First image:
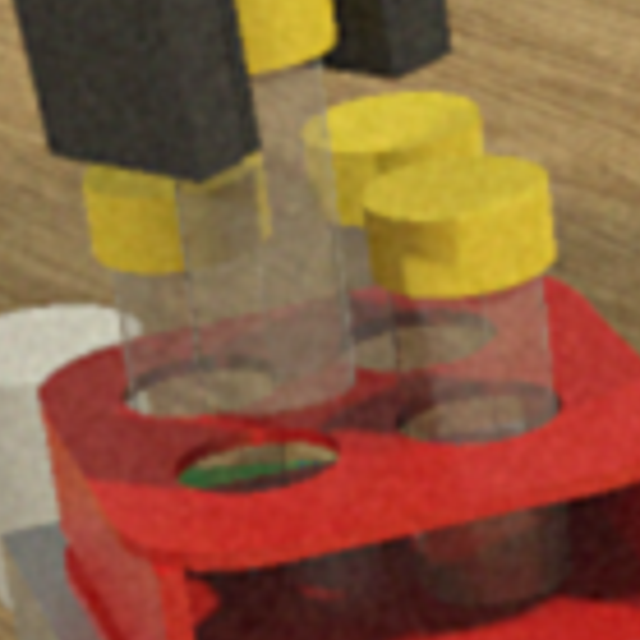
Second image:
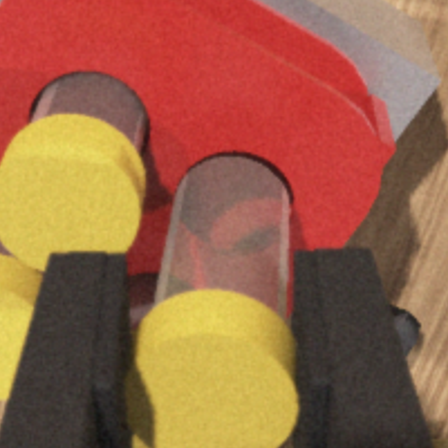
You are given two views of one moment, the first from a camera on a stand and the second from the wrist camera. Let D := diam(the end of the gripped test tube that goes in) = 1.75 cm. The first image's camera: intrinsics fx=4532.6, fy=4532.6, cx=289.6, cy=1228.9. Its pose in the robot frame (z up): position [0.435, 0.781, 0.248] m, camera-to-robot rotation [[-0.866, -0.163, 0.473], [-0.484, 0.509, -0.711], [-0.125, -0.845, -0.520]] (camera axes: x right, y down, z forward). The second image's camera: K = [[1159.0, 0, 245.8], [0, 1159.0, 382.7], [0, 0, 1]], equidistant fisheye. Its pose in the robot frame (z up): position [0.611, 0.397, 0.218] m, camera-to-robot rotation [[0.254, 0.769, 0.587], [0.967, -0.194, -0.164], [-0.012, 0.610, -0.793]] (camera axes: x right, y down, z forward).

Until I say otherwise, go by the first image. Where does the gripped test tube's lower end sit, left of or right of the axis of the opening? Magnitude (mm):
Right, 3.5 mm
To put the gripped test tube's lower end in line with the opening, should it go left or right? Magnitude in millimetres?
Left, 3.5 mm
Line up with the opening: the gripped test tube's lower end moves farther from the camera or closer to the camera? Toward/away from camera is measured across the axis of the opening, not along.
Farther
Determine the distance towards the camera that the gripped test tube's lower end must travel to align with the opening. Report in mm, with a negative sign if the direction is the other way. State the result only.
-3.7
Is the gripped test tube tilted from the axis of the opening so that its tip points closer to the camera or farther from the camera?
Closer
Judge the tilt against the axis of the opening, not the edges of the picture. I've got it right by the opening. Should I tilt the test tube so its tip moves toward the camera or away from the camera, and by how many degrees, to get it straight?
Tip away from the camera, 2°
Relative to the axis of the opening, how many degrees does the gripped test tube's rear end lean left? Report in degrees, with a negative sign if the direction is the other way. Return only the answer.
-1
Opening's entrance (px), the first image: x=257, y=460
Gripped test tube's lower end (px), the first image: x=279, y=393
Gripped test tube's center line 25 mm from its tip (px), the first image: x=253, y=175
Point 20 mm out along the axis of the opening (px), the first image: x=234, y=293
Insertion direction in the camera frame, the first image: [0.13, 0.84, 0.52]
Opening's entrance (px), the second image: x=234, y=204
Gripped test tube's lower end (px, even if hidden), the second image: x=232, y=204
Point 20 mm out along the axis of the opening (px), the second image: x=231, y=270
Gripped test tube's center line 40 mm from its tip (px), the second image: x=213, y=364
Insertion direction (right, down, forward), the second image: [0.01, -0.61, 0.79]
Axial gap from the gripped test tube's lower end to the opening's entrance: 9.1 mm
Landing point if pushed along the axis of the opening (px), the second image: x=233, y=176
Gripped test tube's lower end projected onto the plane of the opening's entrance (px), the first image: x=289, y=468
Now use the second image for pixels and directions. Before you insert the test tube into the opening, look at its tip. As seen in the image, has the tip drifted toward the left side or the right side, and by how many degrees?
The right side, 2 degrees
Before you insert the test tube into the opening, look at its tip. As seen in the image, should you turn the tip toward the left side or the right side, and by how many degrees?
The left side, 2 degrees
